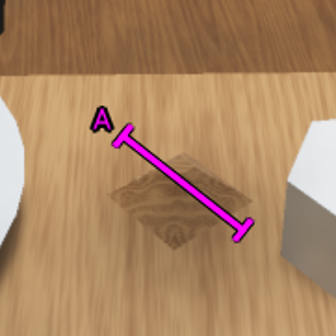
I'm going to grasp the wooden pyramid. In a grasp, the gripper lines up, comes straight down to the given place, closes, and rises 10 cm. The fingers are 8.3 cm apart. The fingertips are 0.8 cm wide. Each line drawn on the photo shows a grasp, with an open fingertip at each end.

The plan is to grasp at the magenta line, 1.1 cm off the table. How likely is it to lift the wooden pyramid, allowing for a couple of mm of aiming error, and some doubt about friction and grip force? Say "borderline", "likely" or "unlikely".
unlikely
